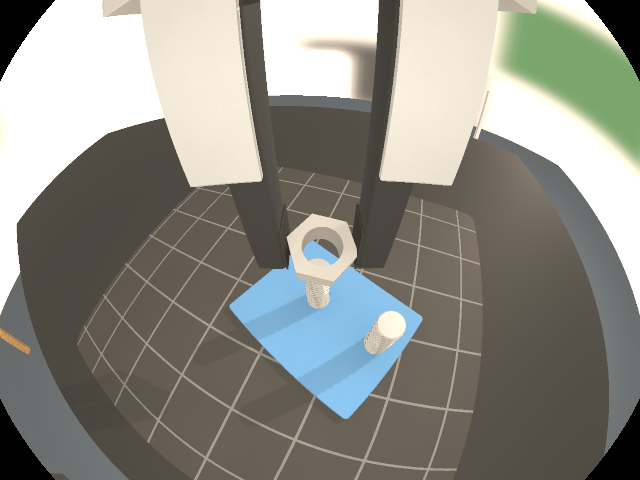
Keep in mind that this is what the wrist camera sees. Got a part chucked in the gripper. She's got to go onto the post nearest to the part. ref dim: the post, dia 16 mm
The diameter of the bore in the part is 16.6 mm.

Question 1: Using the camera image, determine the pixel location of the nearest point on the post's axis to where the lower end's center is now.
(316, 241)
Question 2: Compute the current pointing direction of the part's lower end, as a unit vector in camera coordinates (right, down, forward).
[-0.05, 0.36, 0.93]
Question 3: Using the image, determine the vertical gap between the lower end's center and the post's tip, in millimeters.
23.7
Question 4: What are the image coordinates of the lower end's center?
(320, 255)
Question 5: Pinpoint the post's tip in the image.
(317, 268)
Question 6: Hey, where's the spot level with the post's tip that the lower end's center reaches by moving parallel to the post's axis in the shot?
(320, 281)
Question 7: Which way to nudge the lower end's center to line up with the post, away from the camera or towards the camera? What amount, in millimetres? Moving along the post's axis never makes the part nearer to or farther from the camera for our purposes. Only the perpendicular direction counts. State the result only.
8.4 mm away
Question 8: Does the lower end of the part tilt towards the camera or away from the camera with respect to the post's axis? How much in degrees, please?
20° away
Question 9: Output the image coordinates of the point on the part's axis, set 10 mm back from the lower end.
(322, 248)
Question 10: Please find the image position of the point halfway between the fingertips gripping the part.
(321, 253)
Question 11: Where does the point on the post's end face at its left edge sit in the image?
(304, 269)
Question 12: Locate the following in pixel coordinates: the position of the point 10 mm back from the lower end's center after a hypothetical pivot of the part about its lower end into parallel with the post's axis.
(320, 241)
